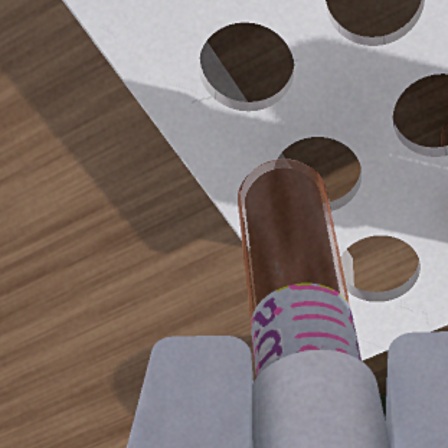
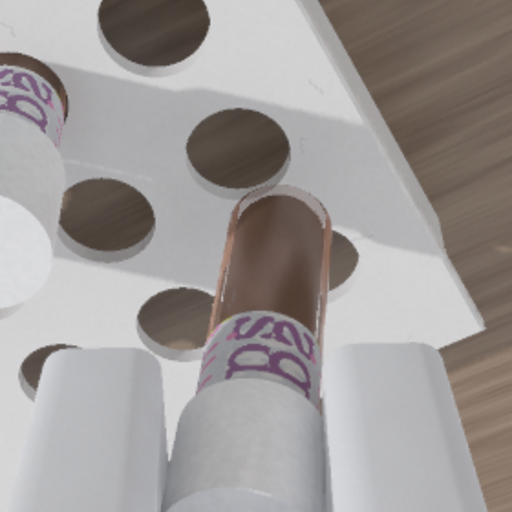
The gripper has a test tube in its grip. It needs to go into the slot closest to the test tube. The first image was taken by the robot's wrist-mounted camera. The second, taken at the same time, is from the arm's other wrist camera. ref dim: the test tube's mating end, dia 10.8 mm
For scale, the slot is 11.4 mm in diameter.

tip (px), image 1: x=281, y=193
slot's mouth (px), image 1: x=317, y=176
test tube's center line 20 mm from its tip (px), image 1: x=298, y=302
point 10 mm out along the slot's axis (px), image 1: x=318, y=221
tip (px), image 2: x=281, y=225
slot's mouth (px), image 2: x=238, y=155
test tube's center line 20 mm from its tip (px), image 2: x=265, y=338
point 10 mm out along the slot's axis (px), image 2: x=238, y=207
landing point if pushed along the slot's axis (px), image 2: x=278, y=180
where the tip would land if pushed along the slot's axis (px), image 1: x=282, y=154
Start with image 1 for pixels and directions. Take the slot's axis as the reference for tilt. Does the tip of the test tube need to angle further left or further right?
Further right
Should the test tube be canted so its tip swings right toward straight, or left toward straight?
Right
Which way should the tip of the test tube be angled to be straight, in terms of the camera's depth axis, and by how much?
Away from the camera, 3°
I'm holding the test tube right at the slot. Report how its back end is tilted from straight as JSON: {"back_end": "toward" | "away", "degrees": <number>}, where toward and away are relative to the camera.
{"back_end": "away", "degrees": 3}
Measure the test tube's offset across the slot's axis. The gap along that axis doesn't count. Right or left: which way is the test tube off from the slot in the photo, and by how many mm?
Left, 4.5 mm
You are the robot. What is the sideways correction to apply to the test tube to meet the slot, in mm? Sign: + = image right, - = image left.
+4.5 mm
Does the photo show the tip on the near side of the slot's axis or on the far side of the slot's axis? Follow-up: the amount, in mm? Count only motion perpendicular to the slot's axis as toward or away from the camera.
3.1 mm to the near side
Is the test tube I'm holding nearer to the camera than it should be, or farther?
It's nearer than it should be.
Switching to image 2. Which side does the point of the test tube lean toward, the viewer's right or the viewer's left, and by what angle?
The viewer's right, 6°
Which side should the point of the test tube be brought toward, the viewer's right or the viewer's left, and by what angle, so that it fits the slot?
The viewer's left, 6°
